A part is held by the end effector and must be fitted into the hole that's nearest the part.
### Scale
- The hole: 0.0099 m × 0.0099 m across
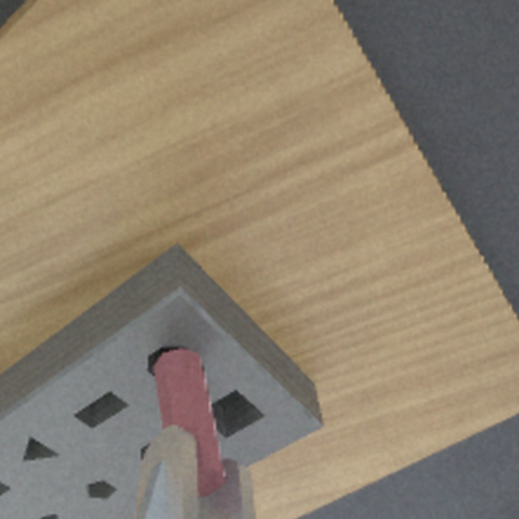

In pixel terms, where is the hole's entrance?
(171, 364)
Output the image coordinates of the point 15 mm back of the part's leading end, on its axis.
(188, 424)
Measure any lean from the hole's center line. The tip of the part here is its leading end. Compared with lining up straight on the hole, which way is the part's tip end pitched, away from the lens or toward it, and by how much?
Toward the lens, 4°
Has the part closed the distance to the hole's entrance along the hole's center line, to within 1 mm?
Yes
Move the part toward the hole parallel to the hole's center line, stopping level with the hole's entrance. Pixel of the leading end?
(178, 363)
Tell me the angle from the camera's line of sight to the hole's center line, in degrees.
43
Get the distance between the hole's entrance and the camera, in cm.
15.2 cm
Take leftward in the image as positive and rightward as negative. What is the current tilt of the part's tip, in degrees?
5°
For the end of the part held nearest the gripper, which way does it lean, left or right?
right
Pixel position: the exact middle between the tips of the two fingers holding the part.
(196, 452)
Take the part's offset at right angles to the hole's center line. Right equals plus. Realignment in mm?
-1.4 mm
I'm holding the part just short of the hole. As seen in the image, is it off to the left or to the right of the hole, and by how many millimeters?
To the right, 1.4 mm
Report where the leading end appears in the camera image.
(178, 366)
